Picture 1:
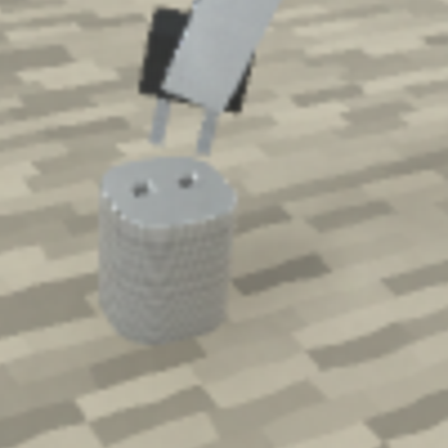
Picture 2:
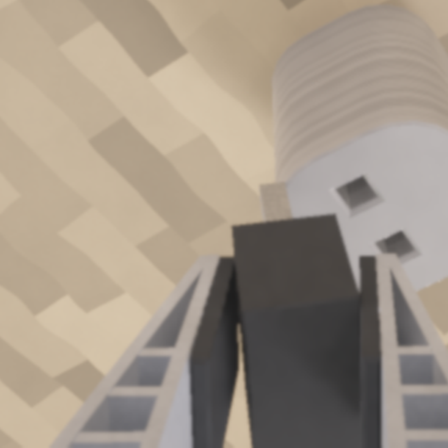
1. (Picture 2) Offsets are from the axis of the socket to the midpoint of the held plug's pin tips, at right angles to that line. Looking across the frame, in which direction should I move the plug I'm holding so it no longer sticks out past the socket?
To the right.
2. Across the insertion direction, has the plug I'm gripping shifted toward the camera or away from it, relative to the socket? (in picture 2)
It has shifted toward the camera.
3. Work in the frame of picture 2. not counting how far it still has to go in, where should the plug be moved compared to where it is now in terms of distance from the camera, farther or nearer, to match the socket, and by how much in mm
farther, 2.7 mm
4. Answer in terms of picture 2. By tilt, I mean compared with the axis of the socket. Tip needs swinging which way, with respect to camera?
Toward the camera.
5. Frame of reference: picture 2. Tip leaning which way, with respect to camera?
Away from the camera.
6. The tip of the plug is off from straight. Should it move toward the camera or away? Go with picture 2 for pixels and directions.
toward
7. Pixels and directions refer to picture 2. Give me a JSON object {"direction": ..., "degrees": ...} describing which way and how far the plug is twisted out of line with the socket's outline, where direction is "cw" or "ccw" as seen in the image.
{"direction": "cw", "degrees": 28}
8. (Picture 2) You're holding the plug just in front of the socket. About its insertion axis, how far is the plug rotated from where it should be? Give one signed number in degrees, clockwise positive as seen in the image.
+28°
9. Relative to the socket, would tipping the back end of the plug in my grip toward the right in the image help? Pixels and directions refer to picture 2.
No
